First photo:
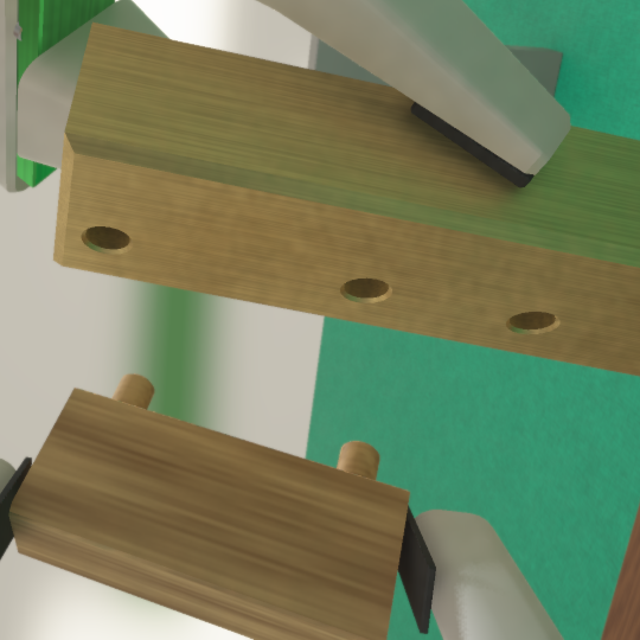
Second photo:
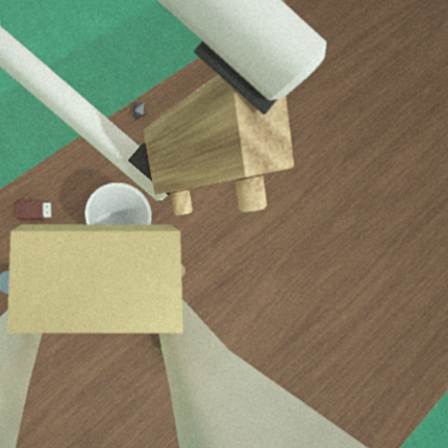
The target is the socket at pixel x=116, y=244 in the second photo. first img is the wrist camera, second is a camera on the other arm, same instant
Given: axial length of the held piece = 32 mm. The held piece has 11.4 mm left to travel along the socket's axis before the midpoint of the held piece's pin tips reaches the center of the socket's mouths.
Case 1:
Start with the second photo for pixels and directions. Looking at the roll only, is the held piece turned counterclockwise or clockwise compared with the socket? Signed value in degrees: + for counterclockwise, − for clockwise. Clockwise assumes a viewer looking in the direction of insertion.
+12
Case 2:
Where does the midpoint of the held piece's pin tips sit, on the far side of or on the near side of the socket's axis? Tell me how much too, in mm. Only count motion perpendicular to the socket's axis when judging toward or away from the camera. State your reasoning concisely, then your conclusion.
The second photo: leading end at (212, 212), socket at (116, 244)
The first photo: leading end at (246, 415), socket at (238, 266)
Let g be the gap along the axis, d the offset away from the second photo's camera, and s the offset to the right in the second photo
s ≈ 27.3 mm
In the second photo it looks 9.7 mm out along the axis: 0.99 g - 0.16 d + 0.02 s = 9.7
In the first photo it looks 3.8 mm across the axis (right is positive): 0.94 d - 0.34 s = 3.8
Solving: g = 11.5 mm, d = 13.9 mm
So: 13.9 mm to the far side
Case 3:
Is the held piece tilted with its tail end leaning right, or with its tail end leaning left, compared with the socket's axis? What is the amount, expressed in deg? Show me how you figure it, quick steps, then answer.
Leading end at (212, 212)
30 mm back along its center line: (196, 110)
If it were straight, that would be at (208, 118)
The difference has a component of 15.0 px left
At about 3.43 px/mm, that's 15.0 / 3.43 = 4.4 mm
Its tail end leans asin(4.4 / 30) = 8° that way, so its leading end points right
So: 8° left
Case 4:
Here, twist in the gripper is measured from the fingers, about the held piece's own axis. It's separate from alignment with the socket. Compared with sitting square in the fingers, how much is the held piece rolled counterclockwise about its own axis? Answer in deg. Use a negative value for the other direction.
+1
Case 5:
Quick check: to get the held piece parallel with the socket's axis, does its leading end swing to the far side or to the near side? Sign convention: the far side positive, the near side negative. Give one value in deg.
-17
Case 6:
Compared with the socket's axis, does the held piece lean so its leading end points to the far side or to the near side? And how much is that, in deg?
17° to the far side
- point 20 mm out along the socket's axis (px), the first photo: (226, 394)
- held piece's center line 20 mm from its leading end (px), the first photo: (210, 520)
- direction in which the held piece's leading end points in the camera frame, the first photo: [0.33, -0.63, 0.70]
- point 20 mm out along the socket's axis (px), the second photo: (115, 173)
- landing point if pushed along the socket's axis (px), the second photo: (213, 249)
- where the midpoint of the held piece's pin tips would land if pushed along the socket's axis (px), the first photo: (251, 354)
